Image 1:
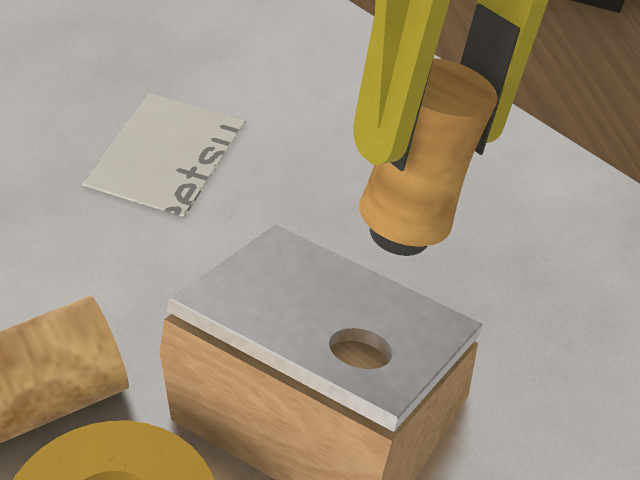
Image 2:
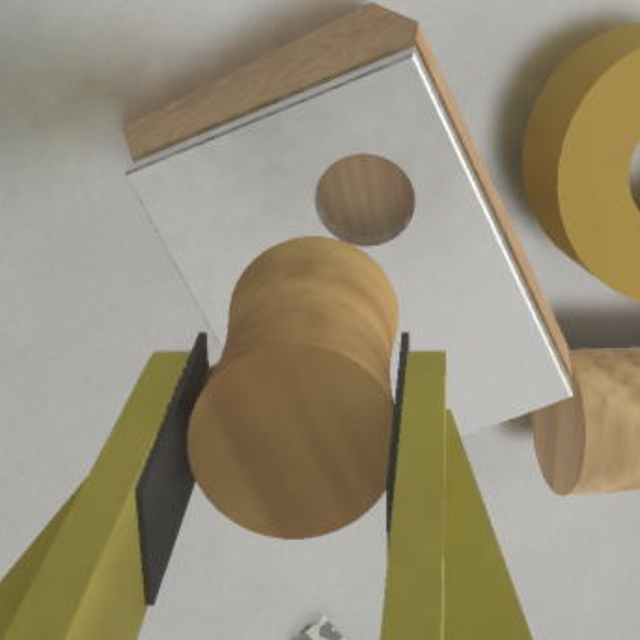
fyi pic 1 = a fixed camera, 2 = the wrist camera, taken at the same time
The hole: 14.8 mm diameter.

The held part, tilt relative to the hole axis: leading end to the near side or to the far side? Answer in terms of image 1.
Far side
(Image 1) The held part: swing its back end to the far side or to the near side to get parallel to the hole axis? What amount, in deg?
Far side, 7°
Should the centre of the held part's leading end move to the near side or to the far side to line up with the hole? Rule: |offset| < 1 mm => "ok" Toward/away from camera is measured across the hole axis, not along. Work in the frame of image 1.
Near side
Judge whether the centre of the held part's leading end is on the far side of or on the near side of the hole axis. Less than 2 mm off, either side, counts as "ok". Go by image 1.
Far side
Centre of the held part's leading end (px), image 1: [398, 236]
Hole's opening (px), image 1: [360, 348]
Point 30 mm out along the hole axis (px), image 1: [389, 238]
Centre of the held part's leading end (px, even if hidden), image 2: [316, 298]
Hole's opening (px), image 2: [365, 200]
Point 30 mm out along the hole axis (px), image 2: [346, 294]
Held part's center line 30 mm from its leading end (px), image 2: [300, 402]
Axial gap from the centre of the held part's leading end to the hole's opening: 29.0 mm
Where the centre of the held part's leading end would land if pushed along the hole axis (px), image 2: [338, 207]
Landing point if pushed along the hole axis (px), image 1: [371, 341]
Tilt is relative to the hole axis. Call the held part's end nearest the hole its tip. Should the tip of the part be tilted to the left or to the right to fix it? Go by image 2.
The tip should be tilted to the right.
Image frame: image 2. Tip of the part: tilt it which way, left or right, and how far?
2° to the right
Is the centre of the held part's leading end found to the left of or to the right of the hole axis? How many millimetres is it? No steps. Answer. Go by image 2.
Left, 3.6 mm
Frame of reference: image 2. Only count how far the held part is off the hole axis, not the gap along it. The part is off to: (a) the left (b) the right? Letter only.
a
